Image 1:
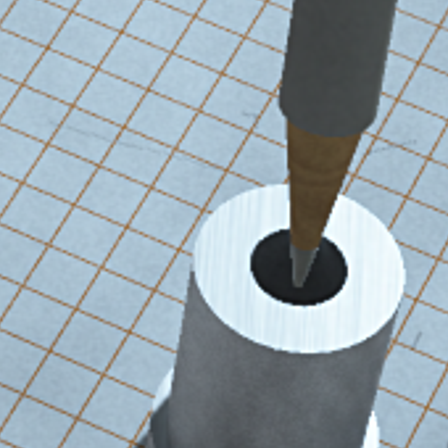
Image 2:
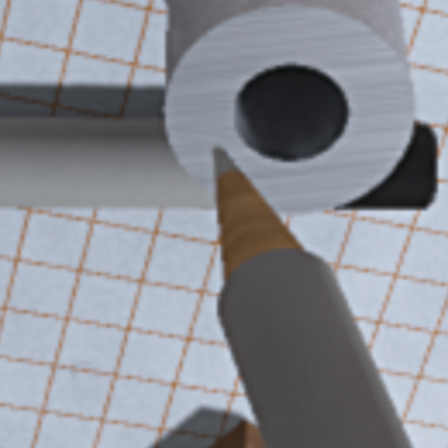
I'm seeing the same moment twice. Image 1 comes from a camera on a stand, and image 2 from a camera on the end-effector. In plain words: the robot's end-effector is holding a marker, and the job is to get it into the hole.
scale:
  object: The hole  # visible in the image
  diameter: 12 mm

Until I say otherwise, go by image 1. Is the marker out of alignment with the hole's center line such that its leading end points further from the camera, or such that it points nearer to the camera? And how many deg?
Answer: nearer, 11 deg
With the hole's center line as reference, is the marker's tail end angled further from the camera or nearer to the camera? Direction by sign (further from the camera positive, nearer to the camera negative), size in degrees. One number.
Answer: 11
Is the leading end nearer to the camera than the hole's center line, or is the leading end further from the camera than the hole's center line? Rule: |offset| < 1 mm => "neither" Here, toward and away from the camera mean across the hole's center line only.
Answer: nearer
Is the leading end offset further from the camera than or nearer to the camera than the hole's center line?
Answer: nearer
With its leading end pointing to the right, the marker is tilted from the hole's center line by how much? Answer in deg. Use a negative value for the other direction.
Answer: 2
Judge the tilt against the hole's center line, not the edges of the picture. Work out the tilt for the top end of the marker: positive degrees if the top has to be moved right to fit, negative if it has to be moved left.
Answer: +2°
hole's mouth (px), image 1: (298, 266)
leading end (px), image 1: (298, 283)
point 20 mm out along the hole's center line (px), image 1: (321, 162)
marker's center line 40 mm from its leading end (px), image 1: (343, 11)
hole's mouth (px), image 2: (291, 113)
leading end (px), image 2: (217, 150)
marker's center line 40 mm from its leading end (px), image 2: (313, 385)
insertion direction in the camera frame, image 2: [-0.16, -0.54, 0.82]
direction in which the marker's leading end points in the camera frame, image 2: [-0.35, -0.50, 0.79]
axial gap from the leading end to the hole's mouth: 0.6 cm
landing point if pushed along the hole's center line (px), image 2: (217, 116)
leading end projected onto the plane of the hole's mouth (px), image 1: (291, 315)
